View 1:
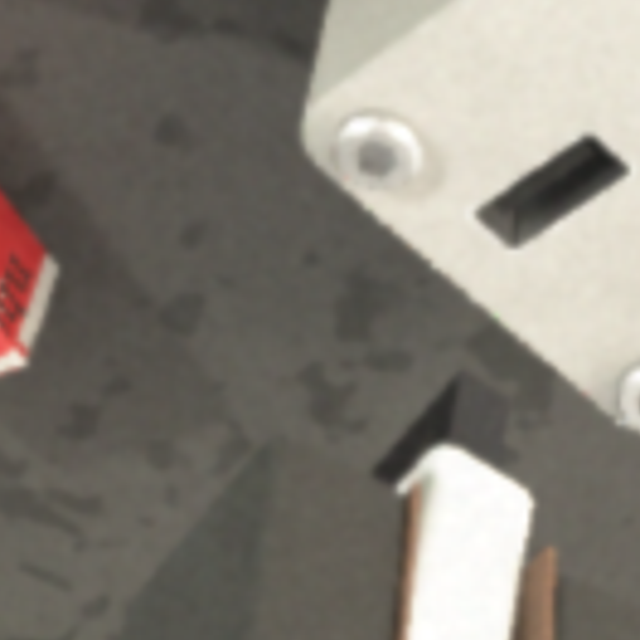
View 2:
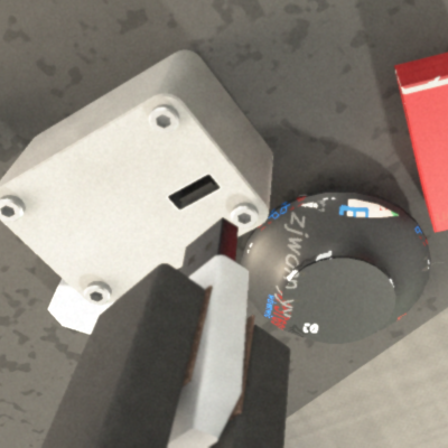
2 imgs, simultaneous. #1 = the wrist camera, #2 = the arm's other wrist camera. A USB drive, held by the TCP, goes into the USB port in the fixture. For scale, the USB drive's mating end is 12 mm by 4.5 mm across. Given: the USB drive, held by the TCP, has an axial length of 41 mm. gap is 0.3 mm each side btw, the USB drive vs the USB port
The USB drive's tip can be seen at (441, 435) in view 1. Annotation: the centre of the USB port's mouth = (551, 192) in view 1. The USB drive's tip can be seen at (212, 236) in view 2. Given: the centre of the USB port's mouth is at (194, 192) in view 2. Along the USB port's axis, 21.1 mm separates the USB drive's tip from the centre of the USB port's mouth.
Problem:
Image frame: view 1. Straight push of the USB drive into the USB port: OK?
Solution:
No. Swing the USB drive's back end 3 degrees to the right and 6 degrees further from the camera, pivoting on its leading end. Turn it 13 degrees clockwise, as seen from its back end. Shift the USB drive 6.1 mm to the right and 6.1 mm nearer to the camera. Then push it straight in.
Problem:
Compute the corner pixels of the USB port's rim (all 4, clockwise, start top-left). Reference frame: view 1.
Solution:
(468, 213), (590, 130), (634, 171), (513, 252)
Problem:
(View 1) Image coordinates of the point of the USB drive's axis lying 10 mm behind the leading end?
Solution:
(421, 526)
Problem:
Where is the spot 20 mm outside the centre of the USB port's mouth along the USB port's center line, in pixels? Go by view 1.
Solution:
(535, 370)
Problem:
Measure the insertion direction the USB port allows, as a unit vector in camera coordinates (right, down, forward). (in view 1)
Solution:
[0.00, -0.61, 0.80]
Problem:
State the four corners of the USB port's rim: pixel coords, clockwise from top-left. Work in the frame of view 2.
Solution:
(166, 196), (209, 173), (221, 187), (179, 210)
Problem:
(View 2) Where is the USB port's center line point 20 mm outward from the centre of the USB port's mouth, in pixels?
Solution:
(178, 249)
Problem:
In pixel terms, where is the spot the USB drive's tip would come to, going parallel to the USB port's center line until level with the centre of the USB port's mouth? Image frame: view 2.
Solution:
(224, 177)
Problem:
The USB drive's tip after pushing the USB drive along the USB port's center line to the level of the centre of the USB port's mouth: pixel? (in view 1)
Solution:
(466, 244)
